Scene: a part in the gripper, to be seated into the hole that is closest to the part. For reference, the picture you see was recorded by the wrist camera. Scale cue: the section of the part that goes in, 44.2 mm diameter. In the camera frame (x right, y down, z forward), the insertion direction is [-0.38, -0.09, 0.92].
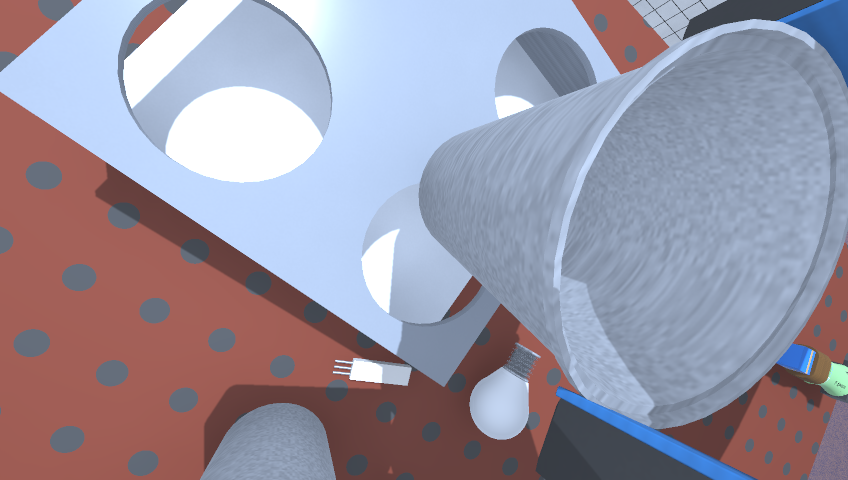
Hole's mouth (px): x=434, y=255
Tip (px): x=477, y=194
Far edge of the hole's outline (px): x=495, y=259
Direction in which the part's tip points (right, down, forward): [-0.30, -0.22, 0.93]
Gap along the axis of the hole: 11.4 mm
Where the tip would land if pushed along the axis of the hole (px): x=462, y=195
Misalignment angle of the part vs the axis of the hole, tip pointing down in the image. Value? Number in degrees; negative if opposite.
-8.3
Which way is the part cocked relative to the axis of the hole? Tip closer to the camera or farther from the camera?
Farther
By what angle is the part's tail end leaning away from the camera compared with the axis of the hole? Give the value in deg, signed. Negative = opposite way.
-3.4
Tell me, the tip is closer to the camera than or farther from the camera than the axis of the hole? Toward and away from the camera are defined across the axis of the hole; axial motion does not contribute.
Farther
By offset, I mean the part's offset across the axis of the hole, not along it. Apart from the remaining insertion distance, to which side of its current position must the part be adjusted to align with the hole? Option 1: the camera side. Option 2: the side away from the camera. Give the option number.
1
